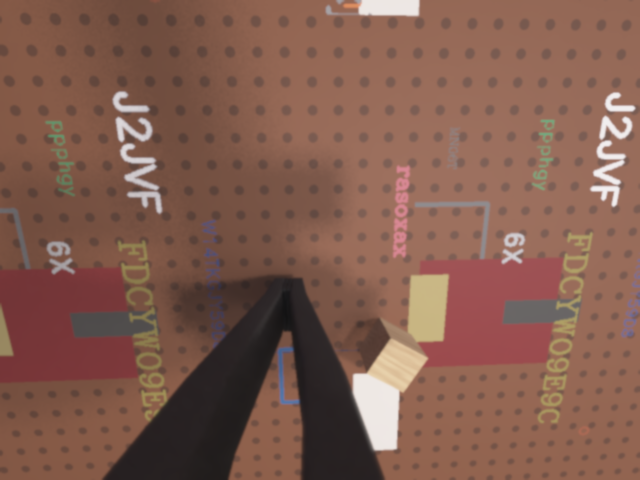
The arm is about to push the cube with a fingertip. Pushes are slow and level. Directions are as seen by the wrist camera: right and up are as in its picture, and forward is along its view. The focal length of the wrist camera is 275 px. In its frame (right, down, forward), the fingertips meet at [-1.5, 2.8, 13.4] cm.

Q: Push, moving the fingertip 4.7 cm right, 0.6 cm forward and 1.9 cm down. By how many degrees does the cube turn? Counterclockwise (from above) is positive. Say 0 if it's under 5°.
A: -18

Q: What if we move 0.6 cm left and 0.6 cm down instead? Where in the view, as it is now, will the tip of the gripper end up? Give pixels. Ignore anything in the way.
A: [276, 309]

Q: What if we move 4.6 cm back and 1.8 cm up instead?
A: [273, 271]
